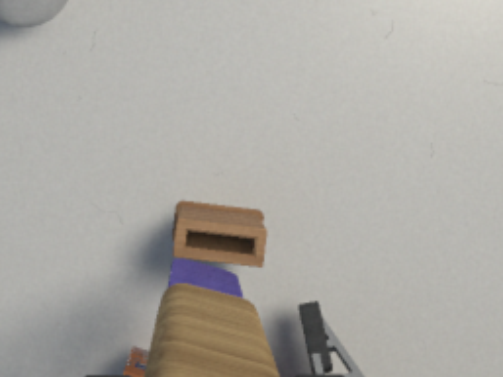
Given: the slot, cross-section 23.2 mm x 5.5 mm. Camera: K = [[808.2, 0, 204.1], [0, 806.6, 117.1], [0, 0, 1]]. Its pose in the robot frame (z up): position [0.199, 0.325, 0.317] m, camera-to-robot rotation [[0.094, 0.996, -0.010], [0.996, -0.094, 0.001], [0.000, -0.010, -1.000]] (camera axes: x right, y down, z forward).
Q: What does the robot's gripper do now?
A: Turn the gripped knife 7.7° counterclockwise, as seen from its back end. Move the gripped knife 5 mm right and 4 mm up in the image. Then guide it straight in.
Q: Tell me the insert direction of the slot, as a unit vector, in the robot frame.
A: [0.00, 0.00, -1.00]
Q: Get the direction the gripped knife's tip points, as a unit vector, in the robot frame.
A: [0.01, -0.01, -1.00]
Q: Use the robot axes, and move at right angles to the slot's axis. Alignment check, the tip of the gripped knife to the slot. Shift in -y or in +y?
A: +y
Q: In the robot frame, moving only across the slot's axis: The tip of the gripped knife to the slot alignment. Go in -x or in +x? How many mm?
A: 4 mm -x
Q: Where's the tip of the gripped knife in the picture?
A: (204, 265)
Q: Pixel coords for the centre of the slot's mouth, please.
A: (220, 243)
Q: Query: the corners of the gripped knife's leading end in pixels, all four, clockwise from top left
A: (185, 258), (224, 269), (223, 272), (184, 262)
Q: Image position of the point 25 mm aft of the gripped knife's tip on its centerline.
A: (205, 280)
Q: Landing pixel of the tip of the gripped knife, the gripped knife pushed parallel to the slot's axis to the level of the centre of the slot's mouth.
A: (204, 255)
